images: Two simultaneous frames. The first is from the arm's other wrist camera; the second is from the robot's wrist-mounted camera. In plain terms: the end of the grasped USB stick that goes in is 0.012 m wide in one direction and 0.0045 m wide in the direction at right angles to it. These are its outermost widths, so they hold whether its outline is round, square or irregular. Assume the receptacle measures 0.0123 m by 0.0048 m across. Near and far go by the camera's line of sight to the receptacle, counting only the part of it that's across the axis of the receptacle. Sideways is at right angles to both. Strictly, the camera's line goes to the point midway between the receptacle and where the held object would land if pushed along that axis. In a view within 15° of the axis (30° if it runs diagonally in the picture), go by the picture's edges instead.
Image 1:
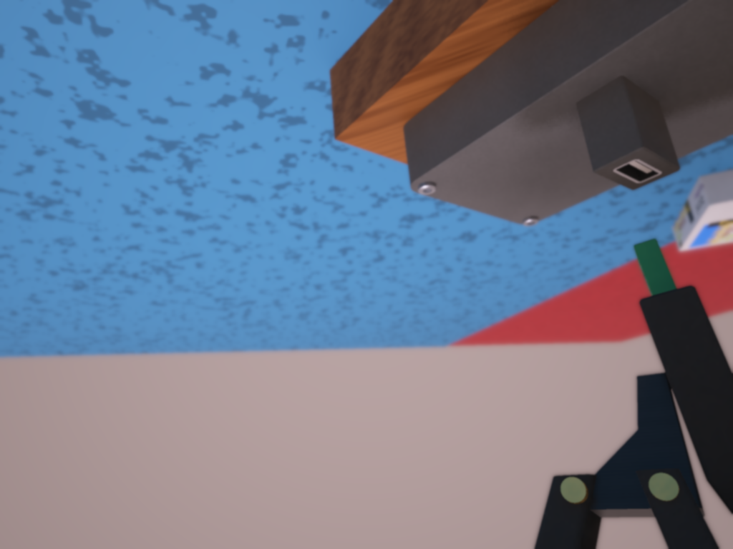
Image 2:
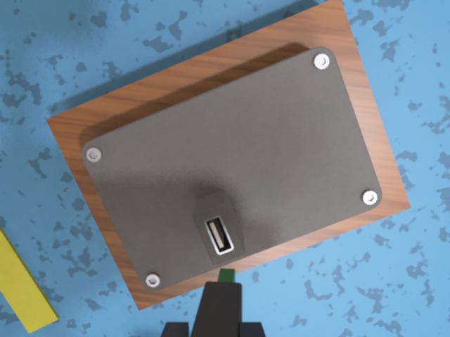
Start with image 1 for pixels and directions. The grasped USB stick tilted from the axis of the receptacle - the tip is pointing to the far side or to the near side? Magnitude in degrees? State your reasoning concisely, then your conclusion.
If it were straight, the grasped USB stick would be seen about 74° from end-on
It's seen about 71° from end-on
Its tail end leans 74 - 71 = 3° to the near side, so its tip points to the far side
Final answer: far side, 3 degrees
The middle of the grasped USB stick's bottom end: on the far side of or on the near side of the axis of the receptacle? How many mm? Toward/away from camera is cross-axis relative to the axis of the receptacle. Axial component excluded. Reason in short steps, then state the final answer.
Image 1: tip at (646, 249), receptacle at (637, 171)
Image 2: tip at (227, 286), receptacle at (219, 235)
Let g be the gap along the axis, d the offset away from image 1's camera, and s the offset to the right in image 1
s ≈ -2.7 mm
In image 1 it looks 17.0 mm out along the axis: 0.91 g + 0.41 d = 17.0
In image 2 it looks 15.2 mm out along the axis: 0.34 g - 0.94 d + 0.06 s = 15.2
Solving: g = 22.4 mm, d = -8.2 mm
Final answer: near side, 8.2 mm
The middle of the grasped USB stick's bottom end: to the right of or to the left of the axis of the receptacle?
left
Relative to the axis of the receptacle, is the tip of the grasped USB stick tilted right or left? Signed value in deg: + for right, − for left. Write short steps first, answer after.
Tip at (646, 249)
30 mm back along its center line: (701, 385)
If it were straight, that would be at (685, 388)
The difference has a component of 16.8 px right
At about 5.86 px/mm, that's 16.8 / 5.86 = 2.9 mm
Its tail end leans asin(2.9 / 30) = 6° that way, so its tip points left
Final answer: -6
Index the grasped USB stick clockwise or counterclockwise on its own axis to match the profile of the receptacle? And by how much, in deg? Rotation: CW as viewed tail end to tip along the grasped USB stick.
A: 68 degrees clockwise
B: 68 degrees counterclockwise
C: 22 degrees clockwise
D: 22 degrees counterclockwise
D
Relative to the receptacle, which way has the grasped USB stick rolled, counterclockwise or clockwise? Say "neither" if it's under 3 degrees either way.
clockwise
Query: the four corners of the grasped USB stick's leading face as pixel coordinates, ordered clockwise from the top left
(632, 244), (655, 237), (658, 254), (637, 261)
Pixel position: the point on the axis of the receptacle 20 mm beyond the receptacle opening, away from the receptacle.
(659, 247)
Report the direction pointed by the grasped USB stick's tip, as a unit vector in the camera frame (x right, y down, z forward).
[-0.14, -0.91, 0.40]
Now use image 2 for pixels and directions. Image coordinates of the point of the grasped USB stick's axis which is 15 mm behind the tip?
(222, 313)
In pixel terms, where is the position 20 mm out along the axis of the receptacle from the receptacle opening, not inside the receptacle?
(218, 257)
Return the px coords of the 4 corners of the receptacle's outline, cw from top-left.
(205, 221), (218, 216), (232, 248), (219, 253)
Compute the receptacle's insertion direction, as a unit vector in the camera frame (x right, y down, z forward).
[0.00, -0.20, 0.98]
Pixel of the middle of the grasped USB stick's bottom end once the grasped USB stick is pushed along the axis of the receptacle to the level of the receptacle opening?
(227, 257)
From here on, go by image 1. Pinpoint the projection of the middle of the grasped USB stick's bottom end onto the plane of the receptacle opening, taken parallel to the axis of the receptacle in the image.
(621, 161)
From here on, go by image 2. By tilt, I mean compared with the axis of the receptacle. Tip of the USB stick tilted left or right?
Right
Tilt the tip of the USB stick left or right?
Left
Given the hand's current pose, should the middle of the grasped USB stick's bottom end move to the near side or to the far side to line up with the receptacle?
near side
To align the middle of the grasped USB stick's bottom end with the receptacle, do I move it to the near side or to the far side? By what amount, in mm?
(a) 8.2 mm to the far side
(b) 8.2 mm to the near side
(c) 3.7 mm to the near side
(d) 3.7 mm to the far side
b
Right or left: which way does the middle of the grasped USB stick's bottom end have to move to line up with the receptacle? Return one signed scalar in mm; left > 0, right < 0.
3.0
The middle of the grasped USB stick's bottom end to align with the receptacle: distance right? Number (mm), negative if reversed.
-3.0
